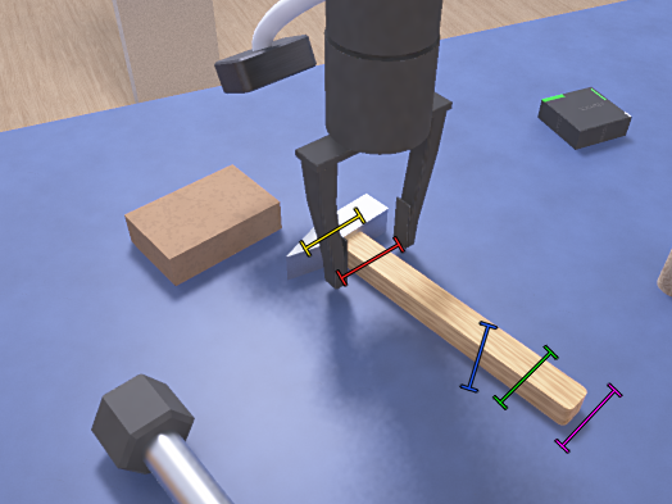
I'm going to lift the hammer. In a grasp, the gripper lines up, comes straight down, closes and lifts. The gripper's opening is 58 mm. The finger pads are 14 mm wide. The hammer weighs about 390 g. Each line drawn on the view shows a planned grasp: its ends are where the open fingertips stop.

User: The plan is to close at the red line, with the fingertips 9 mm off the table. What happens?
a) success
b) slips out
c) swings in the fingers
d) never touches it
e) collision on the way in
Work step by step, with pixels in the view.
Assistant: Open fingertips: [341, 278] and [398, 244]
Way in: clear.
The fingers overlap it by 9 mm from their tips.
Width at the pads: 22 mm
Once gripped, the pads press on it head-on.
Weight: about 390 g
Center of mass: [354, 243], 21 mm horizontally from the middle of where it's gripped
The pads can hold that.
Answer: a
